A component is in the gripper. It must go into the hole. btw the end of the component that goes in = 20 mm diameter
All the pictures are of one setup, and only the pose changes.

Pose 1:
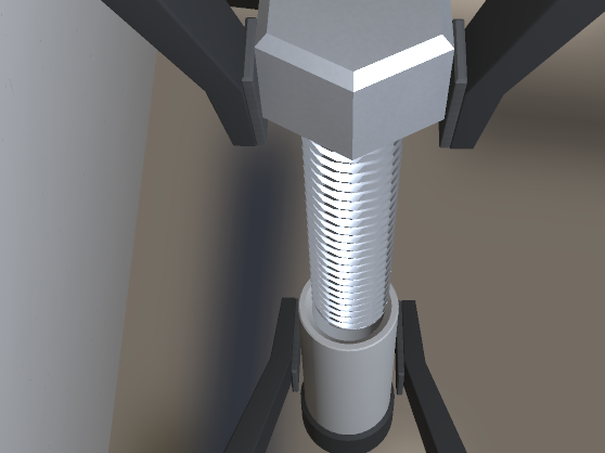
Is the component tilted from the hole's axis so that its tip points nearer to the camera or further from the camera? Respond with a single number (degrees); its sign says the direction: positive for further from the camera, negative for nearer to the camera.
+3.2
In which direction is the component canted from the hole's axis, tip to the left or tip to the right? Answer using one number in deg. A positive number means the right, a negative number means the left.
0.0
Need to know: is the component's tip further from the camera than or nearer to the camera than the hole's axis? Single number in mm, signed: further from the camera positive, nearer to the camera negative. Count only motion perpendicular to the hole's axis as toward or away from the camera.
-13.6
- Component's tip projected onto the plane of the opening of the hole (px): [349, 347]
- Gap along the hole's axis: 28.2 mm

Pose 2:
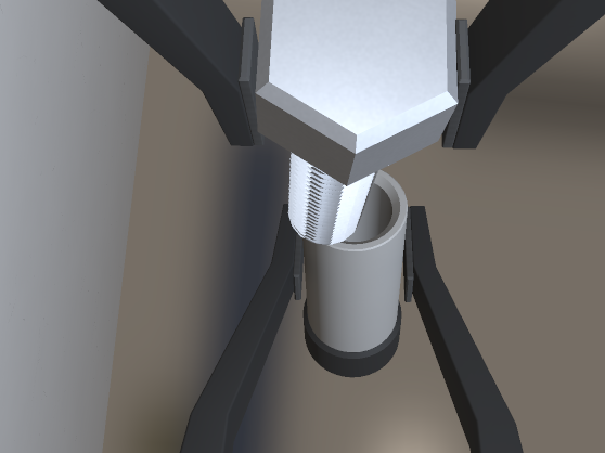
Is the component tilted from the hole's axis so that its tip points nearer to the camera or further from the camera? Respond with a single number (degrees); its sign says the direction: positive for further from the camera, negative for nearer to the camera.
+19.8
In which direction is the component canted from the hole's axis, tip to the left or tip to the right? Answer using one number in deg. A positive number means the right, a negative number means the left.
-3.9
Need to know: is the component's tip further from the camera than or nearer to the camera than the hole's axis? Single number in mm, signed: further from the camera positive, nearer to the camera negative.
-3.8
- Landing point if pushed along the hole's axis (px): [325, 216]
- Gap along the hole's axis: 3.3 mm

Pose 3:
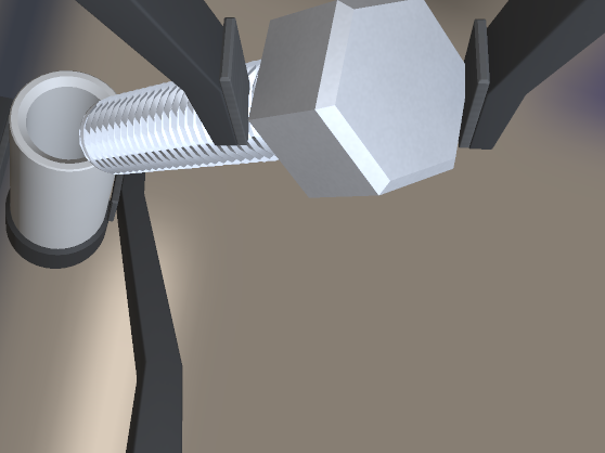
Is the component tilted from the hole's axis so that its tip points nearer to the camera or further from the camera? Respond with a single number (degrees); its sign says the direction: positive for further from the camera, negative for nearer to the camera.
+17.2
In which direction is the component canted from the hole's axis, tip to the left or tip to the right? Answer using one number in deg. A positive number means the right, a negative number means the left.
-23.5
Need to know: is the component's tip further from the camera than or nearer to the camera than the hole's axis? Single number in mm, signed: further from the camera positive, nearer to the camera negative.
-5.0
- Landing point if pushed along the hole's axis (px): [112, 143]
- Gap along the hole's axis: 4.5 mm

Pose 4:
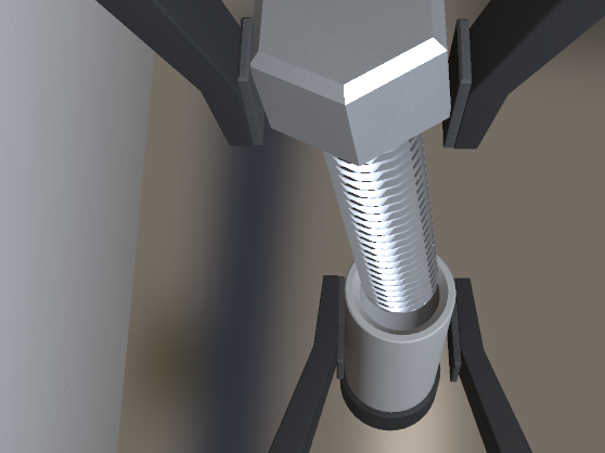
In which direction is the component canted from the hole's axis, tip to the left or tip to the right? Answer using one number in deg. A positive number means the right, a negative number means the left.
+7.7
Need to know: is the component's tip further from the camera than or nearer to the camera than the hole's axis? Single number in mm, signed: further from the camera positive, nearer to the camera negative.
0.0
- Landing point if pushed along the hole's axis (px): [398, 288]
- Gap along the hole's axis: 6.1 mm
